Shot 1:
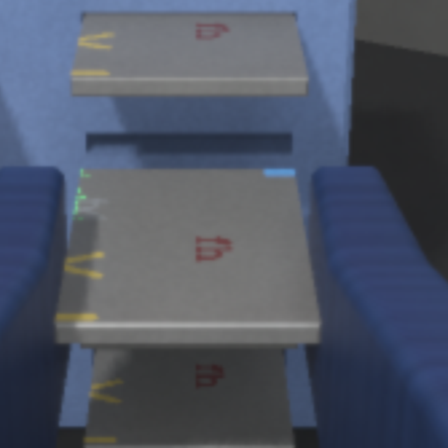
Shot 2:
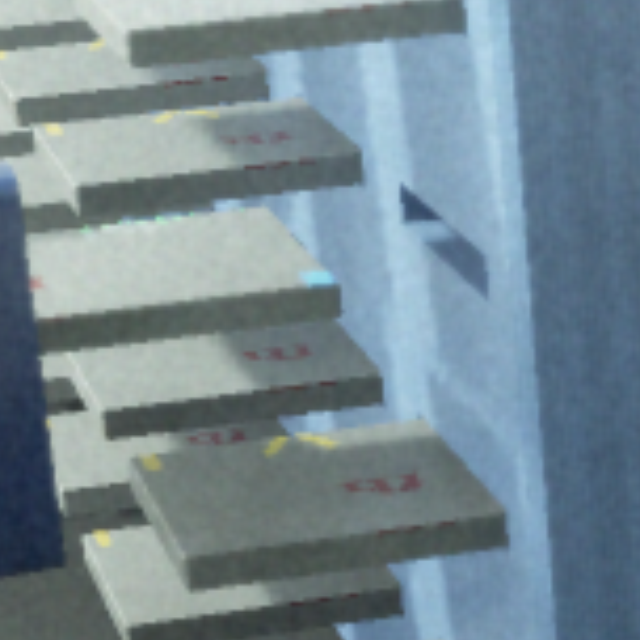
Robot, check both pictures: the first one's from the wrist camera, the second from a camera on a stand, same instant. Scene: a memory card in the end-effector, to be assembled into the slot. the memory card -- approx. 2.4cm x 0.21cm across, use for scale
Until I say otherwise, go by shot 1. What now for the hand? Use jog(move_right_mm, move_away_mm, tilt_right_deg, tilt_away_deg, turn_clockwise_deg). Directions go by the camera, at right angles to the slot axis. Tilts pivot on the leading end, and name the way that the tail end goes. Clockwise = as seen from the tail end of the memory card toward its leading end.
jog(0.2, -0.2, 0, 0, 0)
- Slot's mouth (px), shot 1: (189, 143)
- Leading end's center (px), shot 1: (187, 177)
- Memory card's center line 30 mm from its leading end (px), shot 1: (187, 322)
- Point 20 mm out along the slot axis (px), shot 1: (189, 223)
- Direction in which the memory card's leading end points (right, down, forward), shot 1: [0.00, -0.38, 0.93]
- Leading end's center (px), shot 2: (304, 259)
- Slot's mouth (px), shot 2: (442, 238)
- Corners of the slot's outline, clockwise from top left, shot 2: (399, 181), (486, 255), (489, 302), (402, 223)
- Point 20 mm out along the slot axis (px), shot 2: (114, 278)
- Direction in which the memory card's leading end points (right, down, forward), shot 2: [0.96, -0.15, 0.22]
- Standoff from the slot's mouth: 0.009 m
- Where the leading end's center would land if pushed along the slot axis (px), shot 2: (442, 242)
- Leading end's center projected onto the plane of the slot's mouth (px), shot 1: (187, 145)
